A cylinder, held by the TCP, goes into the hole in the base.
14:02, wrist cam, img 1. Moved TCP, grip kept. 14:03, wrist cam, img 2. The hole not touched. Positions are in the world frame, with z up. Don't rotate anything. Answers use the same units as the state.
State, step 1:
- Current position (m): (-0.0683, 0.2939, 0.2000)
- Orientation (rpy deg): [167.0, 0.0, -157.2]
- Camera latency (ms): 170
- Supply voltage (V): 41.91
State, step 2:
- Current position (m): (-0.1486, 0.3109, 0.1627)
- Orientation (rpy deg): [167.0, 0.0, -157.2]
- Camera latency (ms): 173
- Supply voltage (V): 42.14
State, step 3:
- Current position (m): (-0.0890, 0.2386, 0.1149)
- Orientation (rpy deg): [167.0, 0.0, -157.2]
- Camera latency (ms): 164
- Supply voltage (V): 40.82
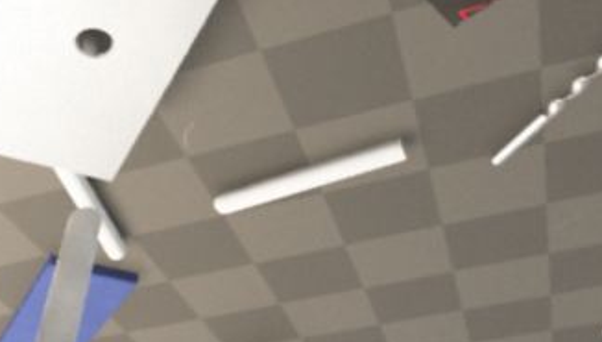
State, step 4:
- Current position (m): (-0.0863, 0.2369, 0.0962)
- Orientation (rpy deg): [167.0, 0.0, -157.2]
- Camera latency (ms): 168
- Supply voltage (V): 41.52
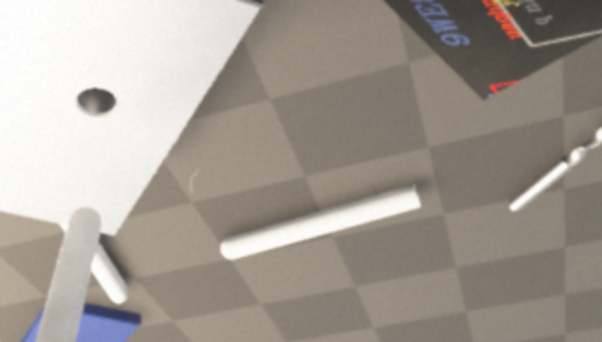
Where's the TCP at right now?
(-0.0863, 0.2369, 0.0962)
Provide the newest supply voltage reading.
41.52 V
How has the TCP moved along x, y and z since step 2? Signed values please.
(0.0623, -0.0740, -0.0665)
